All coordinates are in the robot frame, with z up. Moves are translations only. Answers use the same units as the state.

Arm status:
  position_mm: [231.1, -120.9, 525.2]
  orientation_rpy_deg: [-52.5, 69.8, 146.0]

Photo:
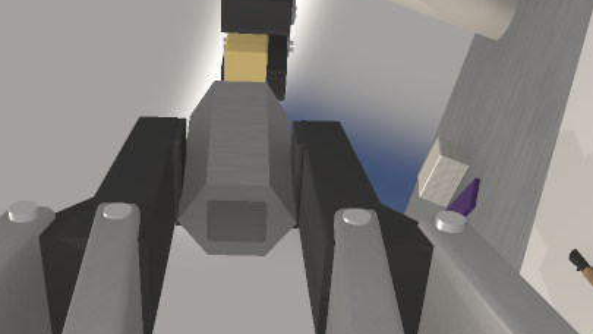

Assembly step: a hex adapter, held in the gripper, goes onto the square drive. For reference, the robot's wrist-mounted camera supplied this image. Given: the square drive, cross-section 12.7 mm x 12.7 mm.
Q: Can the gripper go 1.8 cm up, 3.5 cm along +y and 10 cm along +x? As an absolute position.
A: [331.1, -85.9, 543.2]
